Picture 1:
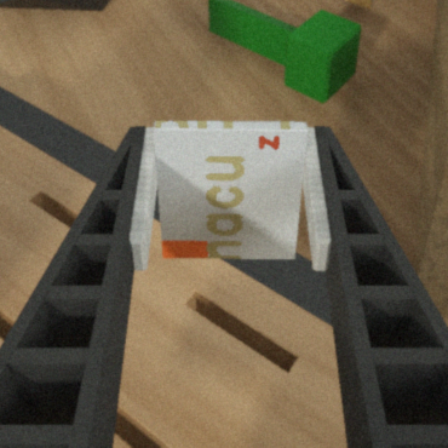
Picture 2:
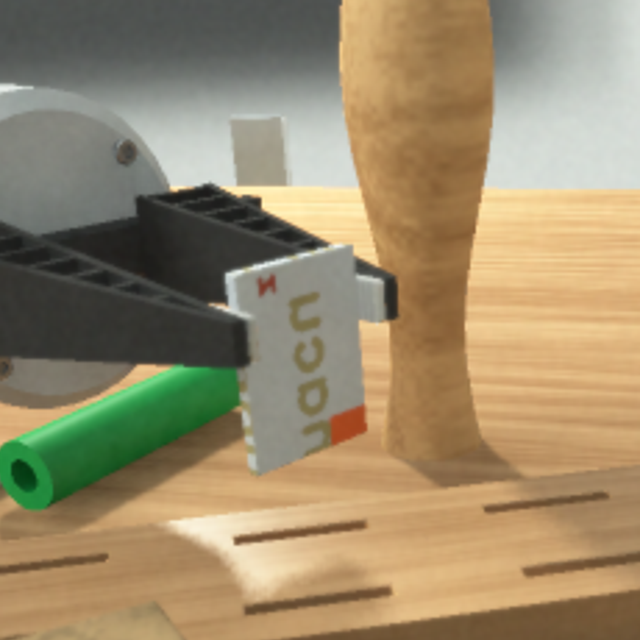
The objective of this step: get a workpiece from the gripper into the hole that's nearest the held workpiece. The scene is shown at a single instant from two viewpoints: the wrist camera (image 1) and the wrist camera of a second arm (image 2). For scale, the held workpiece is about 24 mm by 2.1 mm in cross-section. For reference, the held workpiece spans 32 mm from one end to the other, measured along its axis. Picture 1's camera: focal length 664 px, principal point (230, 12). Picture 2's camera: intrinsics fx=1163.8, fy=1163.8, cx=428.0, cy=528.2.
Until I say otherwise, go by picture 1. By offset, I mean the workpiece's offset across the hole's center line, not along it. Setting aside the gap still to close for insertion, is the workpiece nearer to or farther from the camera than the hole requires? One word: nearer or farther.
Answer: nearer
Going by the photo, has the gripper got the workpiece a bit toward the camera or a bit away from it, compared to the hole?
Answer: A bit toward the camera, 1.6 mm.
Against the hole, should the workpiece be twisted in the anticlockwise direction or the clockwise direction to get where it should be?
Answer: clockwise
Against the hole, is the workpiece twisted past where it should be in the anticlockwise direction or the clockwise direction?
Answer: anticlockwise
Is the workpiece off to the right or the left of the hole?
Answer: It's off to the left.
